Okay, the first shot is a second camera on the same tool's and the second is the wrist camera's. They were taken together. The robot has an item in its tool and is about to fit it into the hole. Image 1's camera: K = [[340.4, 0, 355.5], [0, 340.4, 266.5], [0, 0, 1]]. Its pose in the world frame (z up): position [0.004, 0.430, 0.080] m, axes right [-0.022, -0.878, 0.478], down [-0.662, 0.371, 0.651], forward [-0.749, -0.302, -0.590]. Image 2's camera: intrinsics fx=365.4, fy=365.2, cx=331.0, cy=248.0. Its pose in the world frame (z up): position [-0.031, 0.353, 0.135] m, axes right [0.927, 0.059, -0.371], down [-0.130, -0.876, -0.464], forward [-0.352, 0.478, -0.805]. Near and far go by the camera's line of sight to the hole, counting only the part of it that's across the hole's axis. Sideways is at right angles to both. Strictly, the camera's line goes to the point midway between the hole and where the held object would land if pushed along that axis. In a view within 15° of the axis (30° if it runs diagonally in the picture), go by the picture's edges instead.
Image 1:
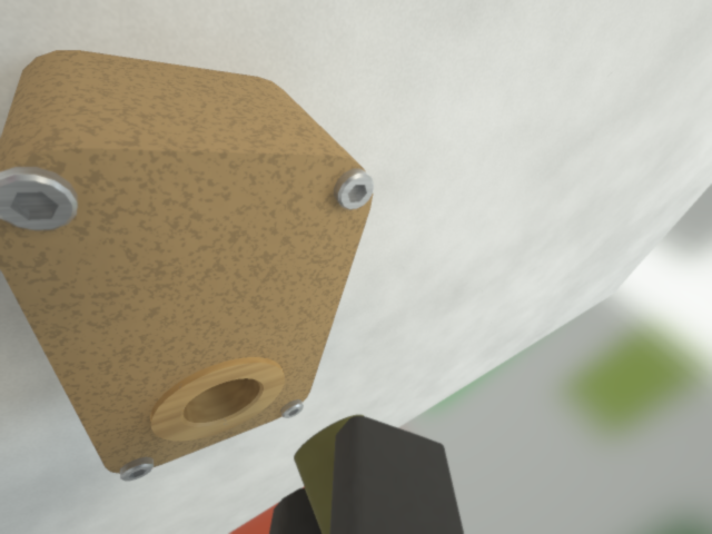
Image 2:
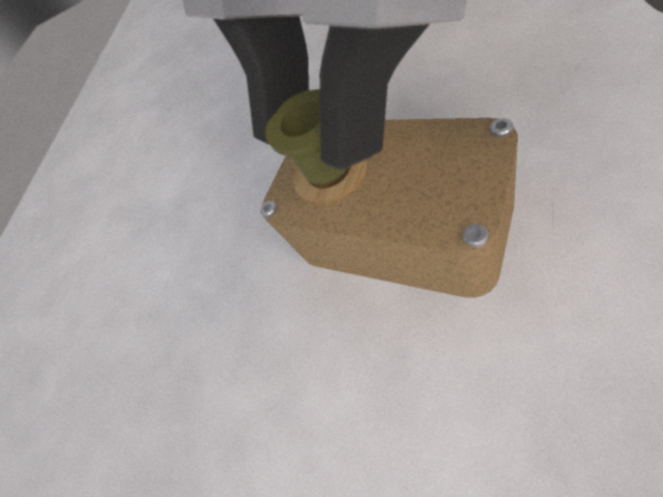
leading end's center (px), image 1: [331, 438]
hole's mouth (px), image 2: [328, 168]
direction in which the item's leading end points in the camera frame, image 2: [0.37, 0.46, 0.81]
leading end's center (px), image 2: [326, 162]
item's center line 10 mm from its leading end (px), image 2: [312, 138]
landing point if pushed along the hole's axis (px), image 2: [350, 203]
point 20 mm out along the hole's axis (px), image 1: [249, 491]
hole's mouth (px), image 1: [224, 403]

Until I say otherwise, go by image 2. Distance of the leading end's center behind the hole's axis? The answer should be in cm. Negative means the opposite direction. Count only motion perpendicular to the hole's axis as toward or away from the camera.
-2.1

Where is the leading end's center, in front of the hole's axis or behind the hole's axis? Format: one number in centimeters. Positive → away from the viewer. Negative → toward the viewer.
-2.1

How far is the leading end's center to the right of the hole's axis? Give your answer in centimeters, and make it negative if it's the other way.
0.0
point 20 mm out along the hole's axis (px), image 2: [305, 129]
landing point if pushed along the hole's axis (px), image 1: [290, 349]
